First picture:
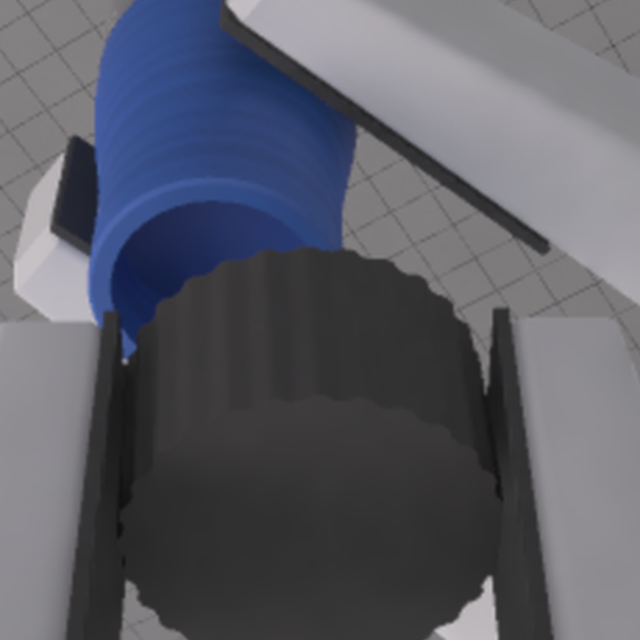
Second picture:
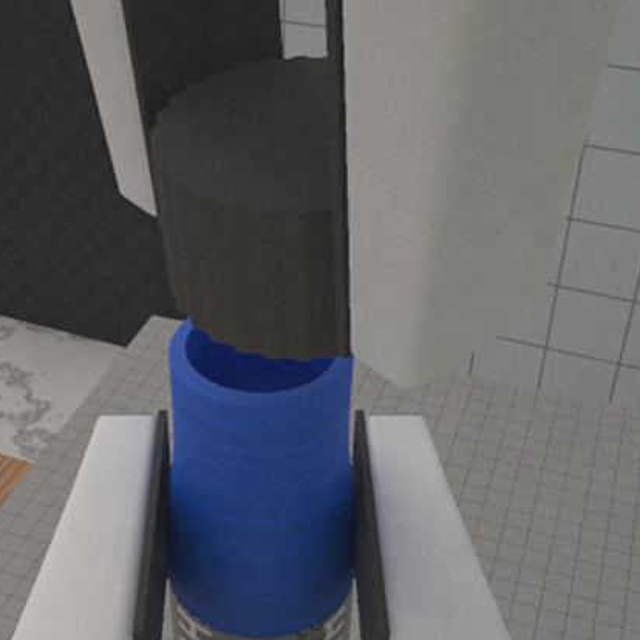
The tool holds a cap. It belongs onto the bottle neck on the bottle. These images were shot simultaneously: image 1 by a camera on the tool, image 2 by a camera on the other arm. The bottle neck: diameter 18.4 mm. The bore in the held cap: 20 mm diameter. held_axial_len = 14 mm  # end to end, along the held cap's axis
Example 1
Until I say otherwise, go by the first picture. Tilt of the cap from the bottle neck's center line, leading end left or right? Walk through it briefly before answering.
Leading end at [303, 388]
10 mm back along its center line: [310, 493]
If it were straight, that would be at [303, 482]
The difference has a component of 6.9 px right
At about 16.0 px/mm, that's 6.9 / 16.0 = 0.4 mm
Its back end leans asin(0.4 / 10) = 2° that way, so its leading end points left
Answer: left
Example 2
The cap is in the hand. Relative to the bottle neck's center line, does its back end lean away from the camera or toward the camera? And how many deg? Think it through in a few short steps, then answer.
Leading end at [303, 388]
10 mm back along its center line: [310, 493]
If it were straight, that would be at [303, 482]
The difference has a component of 11.6 px away from the camera
At about 12.5 px/mm, that's 11.6 / 12.5 = 0.9 mm
Its back end leans asin(0.9 / 10) = 5° that way, so its leading end points toward the camera
Answer: 5° away
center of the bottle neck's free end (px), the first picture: [215, 292]
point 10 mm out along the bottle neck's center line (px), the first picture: [210, 373]
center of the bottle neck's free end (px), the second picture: [261, 345]
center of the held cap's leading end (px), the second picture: [304, 270]
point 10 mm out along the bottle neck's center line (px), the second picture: [261, 258]
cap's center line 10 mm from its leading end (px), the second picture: [301, 172]
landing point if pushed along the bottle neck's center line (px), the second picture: [301, 375]
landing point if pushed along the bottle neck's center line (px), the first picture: [302, 292]
